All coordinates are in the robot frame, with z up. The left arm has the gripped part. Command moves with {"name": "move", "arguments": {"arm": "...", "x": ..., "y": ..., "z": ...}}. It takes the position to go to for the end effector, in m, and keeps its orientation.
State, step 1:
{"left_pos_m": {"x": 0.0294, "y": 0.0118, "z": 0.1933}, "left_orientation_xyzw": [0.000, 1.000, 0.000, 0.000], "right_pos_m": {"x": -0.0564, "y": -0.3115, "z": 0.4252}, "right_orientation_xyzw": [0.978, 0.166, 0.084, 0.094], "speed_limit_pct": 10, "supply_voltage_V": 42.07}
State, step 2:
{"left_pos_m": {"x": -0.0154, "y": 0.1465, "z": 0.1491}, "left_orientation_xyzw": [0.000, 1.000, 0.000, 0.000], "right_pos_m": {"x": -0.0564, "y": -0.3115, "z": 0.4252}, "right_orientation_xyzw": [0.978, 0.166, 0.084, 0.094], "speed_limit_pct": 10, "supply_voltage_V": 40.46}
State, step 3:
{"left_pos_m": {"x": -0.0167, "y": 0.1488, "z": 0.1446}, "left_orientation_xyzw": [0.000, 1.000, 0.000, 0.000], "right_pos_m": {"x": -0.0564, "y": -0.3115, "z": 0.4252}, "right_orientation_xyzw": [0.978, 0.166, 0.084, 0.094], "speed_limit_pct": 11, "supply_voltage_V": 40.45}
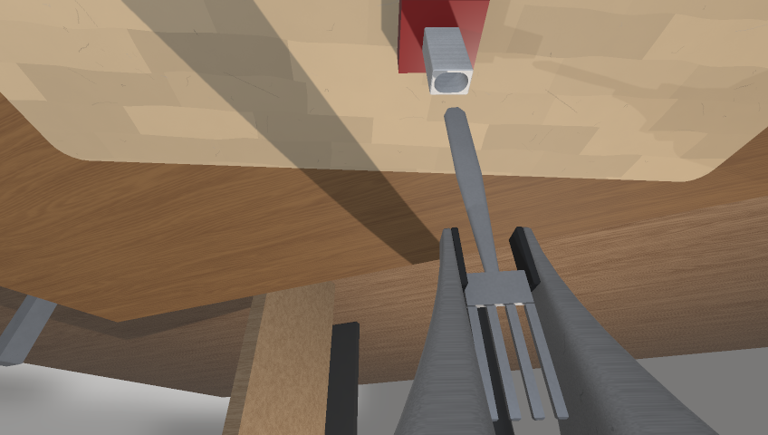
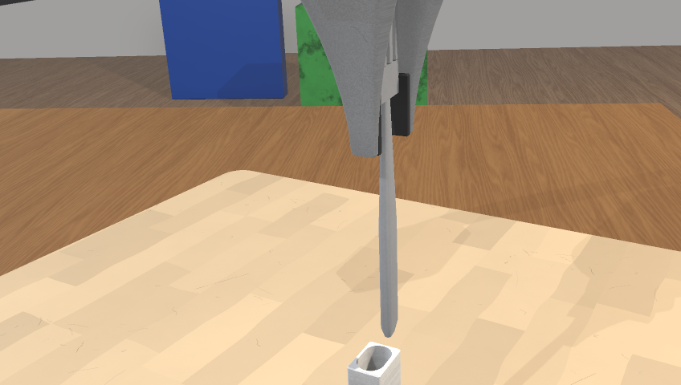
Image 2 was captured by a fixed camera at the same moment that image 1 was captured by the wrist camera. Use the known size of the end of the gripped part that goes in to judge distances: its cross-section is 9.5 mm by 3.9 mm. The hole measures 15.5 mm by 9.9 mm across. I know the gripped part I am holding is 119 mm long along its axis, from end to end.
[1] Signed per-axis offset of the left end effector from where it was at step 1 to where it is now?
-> {"x": -0.0461, "y": 0.1370, "z": -0.0487}

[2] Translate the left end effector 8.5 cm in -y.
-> {"name": "move", "arguments": {"arm": "left", "x": -0.0167, "y": 0.0638, "z": 0.1446}}
